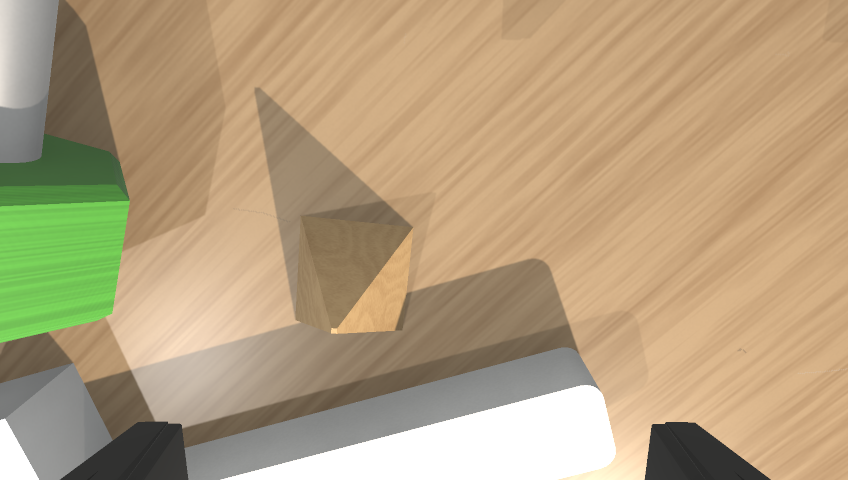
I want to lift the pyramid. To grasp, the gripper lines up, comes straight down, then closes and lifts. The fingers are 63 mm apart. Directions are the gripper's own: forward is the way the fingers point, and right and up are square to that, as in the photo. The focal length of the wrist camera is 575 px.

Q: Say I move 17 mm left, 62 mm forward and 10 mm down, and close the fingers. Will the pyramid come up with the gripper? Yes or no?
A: Yes

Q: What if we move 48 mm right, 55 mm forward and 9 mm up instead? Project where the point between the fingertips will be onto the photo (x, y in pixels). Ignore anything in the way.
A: [628, 269]

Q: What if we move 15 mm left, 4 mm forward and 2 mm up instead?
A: [309, 430]

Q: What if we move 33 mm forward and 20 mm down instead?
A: [417, 441]

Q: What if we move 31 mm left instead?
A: [190, 457]

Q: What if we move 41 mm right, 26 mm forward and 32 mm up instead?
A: [667, 194]

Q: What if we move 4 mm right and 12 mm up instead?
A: [449, 381]
